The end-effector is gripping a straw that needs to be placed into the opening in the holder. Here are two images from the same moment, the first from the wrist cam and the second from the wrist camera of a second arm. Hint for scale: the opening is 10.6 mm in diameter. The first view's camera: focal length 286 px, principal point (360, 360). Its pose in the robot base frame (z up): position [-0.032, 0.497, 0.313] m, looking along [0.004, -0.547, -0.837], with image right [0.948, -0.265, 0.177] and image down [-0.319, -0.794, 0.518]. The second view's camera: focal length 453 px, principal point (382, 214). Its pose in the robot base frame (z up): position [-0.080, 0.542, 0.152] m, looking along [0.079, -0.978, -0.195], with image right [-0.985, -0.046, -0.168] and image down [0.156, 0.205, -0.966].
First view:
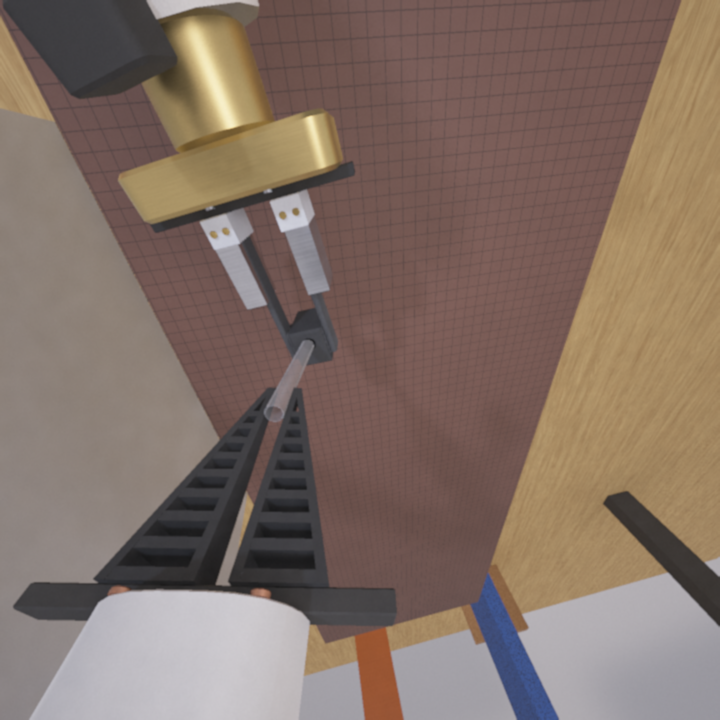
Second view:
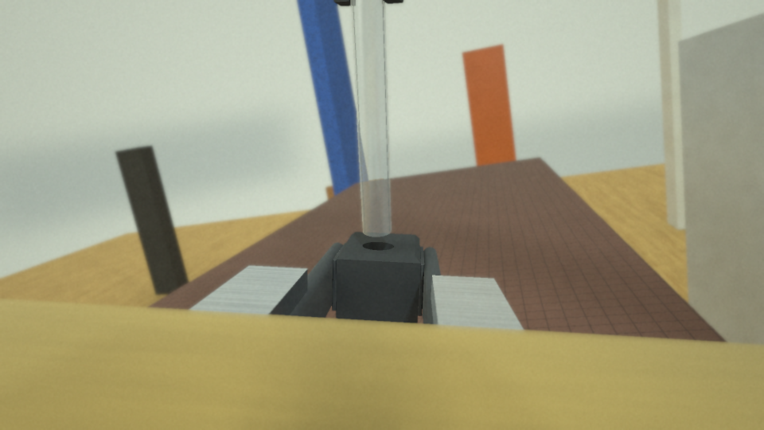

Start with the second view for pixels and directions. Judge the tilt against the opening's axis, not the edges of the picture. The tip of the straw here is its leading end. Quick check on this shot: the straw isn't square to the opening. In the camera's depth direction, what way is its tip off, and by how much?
Away from the camera, 11°
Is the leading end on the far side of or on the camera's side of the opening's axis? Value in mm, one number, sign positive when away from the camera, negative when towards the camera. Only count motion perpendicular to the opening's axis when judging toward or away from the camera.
-2
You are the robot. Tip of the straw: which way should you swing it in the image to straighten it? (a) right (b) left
b
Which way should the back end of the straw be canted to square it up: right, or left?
It should be canted right.
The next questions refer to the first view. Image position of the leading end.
(307, 345)
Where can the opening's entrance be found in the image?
(309, 344)
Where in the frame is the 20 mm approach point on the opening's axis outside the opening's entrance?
(305, 358)
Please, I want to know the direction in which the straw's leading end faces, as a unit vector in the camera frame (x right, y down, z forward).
[0.01, -0.40, 0.91]
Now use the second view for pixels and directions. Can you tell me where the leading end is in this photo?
(377, 230)
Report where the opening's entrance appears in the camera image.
(378, 245)
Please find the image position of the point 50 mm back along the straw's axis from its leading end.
(370, 71)
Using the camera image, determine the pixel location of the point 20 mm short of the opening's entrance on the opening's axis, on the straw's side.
(379, 186)
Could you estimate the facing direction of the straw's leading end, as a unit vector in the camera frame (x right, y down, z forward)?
[0.03, 0.93, 0.38]
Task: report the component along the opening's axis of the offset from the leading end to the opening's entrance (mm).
6 mm
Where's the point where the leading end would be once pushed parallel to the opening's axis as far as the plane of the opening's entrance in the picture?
(376, 247)
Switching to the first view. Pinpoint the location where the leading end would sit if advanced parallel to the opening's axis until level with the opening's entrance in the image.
(308, 341)
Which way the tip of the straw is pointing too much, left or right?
It points too much to the right.
